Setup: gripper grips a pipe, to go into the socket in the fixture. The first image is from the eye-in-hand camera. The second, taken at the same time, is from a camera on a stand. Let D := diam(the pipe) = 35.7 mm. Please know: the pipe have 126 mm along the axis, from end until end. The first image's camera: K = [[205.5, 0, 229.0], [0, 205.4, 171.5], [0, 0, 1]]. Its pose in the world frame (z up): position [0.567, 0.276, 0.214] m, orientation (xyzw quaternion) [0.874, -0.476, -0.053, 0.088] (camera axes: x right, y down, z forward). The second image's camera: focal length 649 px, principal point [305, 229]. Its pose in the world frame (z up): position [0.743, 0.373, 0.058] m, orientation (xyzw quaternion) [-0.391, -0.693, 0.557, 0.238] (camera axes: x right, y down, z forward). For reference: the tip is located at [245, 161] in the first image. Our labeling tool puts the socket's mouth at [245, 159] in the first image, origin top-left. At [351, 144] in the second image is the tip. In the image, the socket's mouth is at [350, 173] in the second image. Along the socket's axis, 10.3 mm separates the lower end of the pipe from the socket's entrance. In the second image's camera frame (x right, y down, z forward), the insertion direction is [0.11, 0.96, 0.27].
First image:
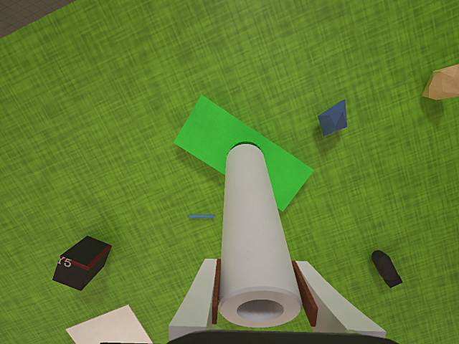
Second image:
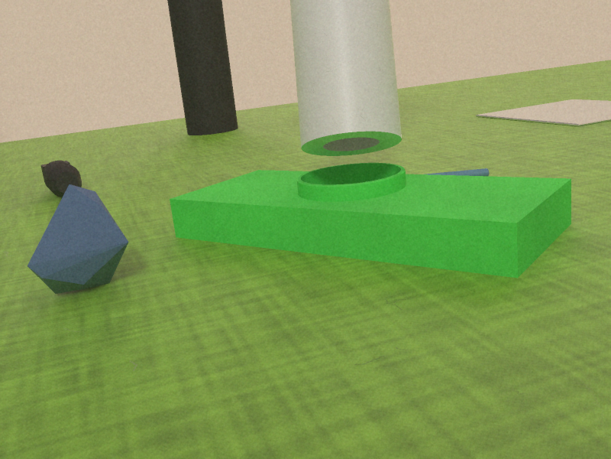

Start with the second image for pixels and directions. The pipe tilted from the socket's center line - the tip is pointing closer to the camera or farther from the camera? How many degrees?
21° closer
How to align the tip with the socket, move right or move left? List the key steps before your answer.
Tip at [351, 144], socket at [350, 173]
Gap along the axis ≈ 10.3 mm
Pushed straight in, it lands at [353, 173]
Its miss has a component of 3.3 px right
Scale that way ≈ 2.79 px/mm
Offset = 3.3 / 2.79 = 1.2 mm
Answer: left
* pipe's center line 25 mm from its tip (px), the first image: [246, 176]
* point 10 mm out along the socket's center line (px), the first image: [246, 161]
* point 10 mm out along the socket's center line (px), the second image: [348, 145]
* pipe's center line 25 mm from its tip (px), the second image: [345, 76]
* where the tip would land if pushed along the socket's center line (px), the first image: [244, 159]
